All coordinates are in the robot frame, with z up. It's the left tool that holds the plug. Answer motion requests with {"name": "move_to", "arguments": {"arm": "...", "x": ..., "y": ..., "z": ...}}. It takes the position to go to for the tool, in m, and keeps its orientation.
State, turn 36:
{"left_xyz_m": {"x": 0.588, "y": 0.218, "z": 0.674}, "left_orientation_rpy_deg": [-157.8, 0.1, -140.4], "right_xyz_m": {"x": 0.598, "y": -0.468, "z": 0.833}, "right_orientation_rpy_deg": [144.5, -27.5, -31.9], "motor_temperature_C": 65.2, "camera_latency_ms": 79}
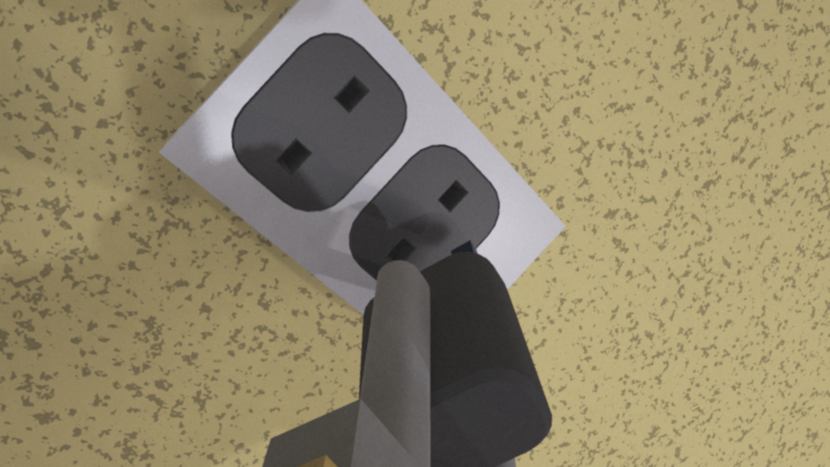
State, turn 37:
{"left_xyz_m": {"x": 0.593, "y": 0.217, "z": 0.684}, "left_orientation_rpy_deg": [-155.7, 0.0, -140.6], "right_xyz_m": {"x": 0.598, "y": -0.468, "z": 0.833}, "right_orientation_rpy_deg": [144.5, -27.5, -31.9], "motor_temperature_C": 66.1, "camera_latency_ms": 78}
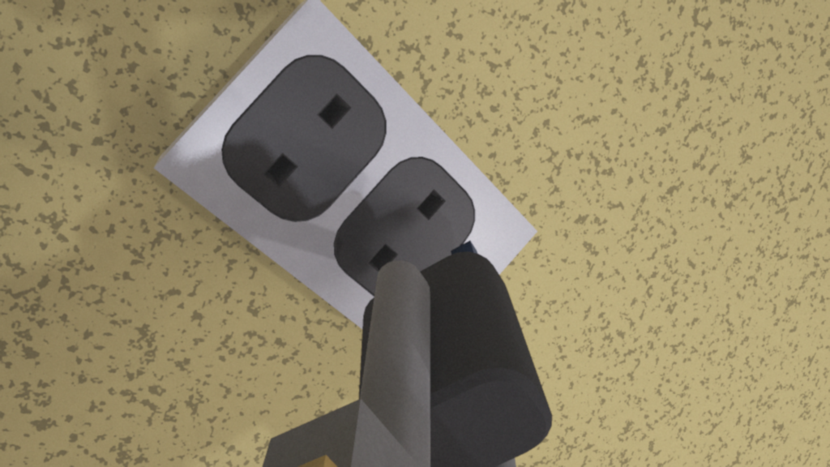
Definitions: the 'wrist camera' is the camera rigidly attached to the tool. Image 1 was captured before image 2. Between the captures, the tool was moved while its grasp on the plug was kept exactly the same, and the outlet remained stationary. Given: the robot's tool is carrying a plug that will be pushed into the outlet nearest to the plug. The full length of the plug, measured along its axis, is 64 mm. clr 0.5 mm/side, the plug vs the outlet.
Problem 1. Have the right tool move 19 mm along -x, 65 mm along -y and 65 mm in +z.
{"name": "move_to", "arguments": {"arm": "right", "x": 0.579, "y": -0.533, "z": 0.898}}
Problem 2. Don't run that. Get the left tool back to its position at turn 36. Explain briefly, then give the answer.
Now at {"x": 0.593, "y": 0.217, "z": 0.684}
Move by {"x": -0.005, "y": 0.001, "z": -0.010}
x: 0.593 - 0.005 = 0.588
y: 0.217 + 0.001 = 0.218
z: 0.684 - 0.010 = 0.674
Answer: {"name": "move_to", "arguments": {"arm": "left", "x": 0.588, "y": 0.218, "z": 0.674}}
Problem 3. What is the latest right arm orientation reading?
[144.5, -27.5, -31.9]
